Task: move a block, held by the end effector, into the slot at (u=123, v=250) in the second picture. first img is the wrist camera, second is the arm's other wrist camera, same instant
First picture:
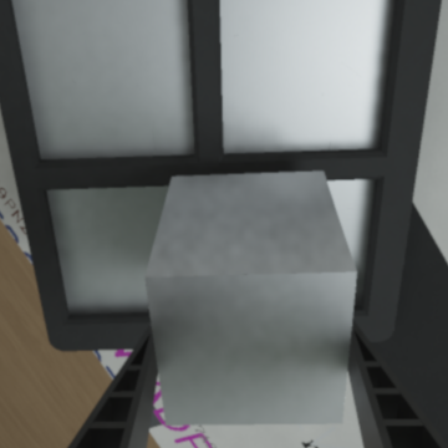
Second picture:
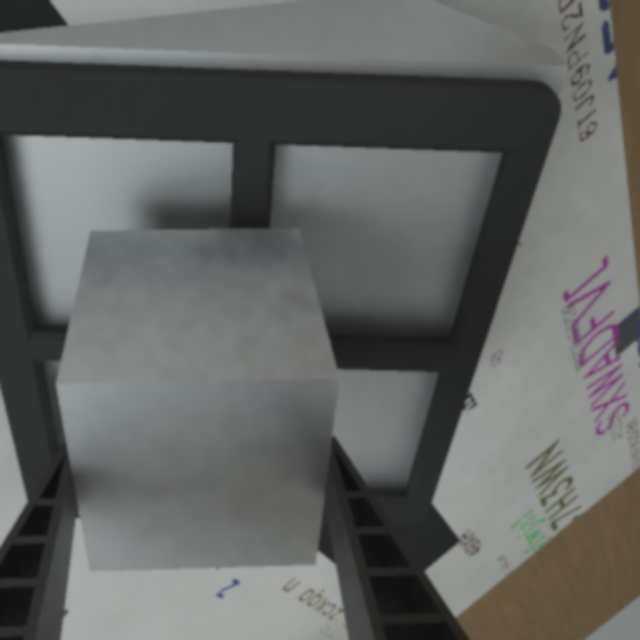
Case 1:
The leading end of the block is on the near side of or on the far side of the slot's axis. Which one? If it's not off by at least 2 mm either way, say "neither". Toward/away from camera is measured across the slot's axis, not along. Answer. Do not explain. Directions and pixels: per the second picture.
Far side
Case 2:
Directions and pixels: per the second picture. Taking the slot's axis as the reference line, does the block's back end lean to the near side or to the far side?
Near side
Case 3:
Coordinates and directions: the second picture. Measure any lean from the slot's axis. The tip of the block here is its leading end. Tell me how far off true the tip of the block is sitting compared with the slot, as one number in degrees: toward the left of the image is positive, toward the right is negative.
2°
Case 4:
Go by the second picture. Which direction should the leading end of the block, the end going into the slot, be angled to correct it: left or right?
right
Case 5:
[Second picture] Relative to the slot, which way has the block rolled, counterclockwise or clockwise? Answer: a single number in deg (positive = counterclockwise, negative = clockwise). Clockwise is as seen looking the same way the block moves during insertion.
1
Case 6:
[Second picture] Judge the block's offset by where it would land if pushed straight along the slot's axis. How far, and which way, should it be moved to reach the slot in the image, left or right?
26 mm left
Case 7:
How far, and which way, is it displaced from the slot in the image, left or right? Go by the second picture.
26 mm right
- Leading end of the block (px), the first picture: (248, 240)
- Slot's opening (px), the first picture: (298, 253)
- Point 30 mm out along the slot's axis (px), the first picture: (308, 284)
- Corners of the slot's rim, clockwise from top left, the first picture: (224, 185), (379, 180), (364, 312), (227, 316)
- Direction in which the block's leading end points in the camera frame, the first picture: [0.04, -0.54, 0.84]
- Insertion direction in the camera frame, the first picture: [-0.01, -0.48, 0.88]
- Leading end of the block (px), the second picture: (197, 321)
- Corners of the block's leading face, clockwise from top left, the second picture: (90, 230), (299, 228), (286, 397), (110, 400)
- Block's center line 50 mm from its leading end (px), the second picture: (199, 420)
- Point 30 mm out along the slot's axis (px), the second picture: (111, 303)
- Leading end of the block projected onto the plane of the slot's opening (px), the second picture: (199, 292)
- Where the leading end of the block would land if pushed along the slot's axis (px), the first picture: (246, 225)
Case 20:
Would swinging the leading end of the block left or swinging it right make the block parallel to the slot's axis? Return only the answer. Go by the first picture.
Left
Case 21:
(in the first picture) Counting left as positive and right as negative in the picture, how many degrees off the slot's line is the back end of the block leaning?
4°
